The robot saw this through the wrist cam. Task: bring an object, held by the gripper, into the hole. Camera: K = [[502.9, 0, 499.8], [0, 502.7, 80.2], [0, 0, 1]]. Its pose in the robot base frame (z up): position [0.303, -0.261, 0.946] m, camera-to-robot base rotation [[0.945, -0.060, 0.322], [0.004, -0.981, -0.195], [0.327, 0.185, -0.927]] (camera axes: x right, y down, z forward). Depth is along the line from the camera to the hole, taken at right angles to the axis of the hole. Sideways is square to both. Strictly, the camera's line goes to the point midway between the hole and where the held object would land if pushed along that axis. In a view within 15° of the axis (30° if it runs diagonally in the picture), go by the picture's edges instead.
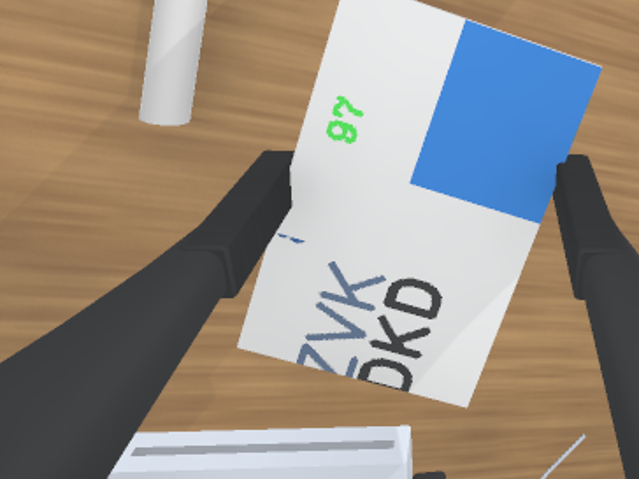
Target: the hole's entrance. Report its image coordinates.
(265, 448)
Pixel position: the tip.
(355, 377)
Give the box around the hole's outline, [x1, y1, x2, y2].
[132, 440, 392, 456]
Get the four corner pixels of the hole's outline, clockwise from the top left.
(138, 447), (392, 440), (390, 448), (132, 456)
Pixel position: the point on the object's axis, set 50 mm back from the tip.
(422, 183)
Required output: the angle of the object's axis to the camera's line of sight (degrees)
47.2°
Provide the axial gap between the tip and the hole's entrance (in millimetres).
8.6 mm
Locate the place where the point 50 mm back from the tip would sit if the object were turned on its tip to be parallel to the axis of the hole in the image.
(338, 186)
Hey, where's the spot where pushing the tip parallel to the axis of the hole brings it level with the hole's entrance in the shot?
(357, 405)
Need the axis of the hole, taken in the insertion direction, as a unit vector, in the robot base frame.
[0.02, -0.99, -0.14]
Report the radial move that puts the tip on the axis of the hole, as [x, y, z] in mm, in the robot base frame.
[-19.5, -1.0, 4.0]
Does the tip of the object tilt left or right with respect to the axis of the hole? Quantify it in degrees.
left, 20.0°
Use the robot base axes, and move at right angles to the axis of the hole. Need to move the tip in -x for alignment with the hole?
yes
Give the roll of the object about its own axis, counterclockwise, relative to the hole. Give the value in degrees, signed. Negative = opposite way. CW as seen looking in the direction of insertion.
-1.4
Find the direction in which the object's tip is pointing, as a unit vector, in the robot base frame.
[-0.32, -0.94, -0.09]
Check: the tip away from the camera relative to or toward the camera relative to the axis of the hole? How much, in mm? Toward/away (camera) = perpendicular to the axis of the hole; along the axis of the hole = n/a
away, 1.8 mm
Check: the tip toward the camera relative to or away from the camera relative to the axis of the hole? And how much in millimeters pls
away, 1.8 mm
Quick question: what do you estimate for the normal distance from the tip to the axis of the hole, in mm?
19.9 mm
